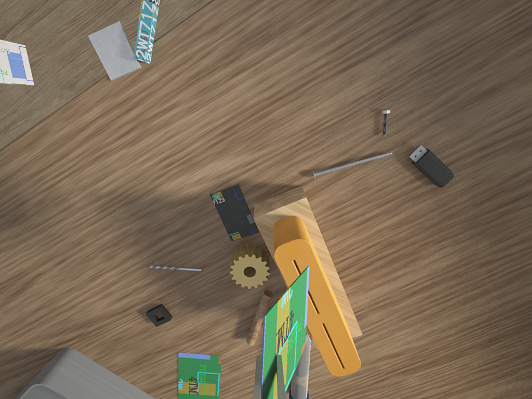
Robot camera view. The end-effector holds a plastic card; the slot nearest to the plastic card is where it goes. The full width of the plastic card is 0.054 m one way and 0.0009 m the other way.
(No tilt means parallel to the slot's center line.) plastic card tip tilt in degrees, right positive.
15
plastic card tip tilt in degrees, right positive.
15
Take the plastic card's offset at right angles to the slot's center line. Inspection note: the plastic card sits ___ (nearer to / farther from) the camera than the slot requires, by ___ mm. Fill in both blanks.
Nearer to, 10.9 mm
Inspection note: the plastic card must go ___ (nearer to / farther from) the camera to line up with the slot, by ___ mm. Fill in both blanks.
Farther from, 10.9 mm
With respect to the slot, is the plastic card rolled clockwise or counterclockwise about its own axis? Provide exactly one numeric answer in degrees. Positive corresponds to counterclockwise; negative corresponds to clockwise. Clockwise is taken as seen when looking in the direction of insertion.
-23
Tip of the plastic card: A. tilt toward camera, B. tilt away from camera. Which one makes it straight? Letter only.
A
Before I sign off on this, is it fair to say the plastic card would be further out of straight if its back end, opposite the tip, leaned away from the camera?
No
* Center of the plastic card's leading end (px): x=306, y=305
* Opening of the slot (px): x=306, y=288
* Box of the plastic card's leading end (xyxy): [304, 267, 309, 343]
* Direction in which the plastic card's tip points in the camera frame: [0.34, 0.01, 0.94]
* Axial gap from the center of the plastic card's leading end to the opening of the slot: 31.9 mm
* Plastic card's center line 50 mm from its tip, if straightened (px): x=320, y=374
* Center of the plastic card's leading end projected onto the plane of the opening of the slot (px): x=301, y=277
